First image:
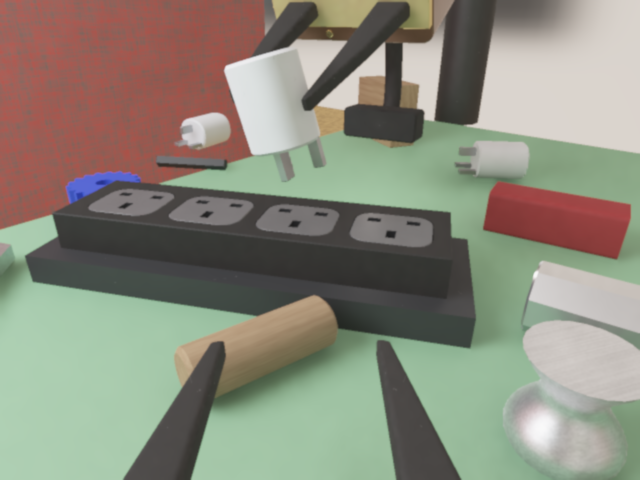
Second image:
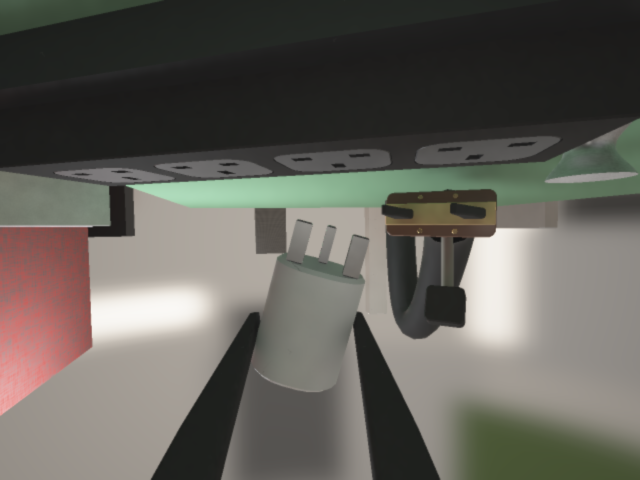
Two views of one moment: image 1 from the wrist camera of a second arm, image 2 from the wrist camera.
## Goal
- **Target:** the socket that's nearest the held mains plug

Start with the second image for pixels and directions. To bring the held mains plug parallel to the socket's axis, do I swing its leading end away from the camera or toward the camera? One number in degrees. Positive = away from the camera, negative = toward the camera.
+3.2
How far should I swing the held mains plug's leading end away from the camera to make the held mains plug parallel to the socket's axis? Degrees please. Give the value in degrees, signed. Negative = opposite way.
+3.2
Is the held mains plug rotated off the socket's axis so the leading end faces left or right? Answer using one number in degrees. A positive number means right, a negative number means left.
+16.1
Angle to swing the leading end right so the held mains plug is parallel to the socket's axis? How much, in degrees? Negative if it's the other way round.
-16.1
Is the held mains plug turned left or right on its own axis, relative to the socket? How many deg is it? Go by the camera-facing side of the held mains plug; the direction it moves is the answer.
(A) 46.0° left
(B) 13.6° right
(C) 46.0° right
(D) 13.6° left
B
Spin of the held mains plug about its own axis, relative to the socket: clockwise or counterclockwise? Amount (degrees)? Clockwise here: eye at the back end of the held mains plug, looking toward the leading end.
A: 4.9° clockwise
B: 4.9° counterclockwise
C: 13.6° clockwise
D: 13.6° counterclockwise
C
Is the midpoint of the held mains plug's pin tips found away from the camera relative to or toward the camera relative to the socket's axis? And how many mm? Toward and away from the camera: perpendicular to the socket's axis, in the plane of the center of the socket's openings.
0 mm
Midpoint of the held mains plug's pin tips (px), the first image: (295,174)
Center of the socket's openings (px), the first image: (298,218)
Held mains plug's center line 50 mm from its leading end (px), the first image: (267,81)
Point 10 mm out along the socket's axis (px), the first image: (298,202)
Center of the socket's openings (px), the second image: (335,162)
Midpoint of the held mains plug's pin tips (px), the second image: (332,227)
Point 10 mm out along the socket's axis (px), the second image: (335,187)
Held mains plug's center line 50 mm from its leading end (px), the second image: (301,341)
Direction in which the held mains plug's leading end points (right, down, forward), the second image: [0.26, -0.96, -0.10]
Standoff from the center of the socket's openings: 26 mm
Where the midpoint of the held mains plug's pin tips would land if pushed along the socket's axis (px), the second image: (331,162)
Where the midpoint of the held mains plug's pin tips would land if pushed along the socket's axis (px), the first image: (296,218)
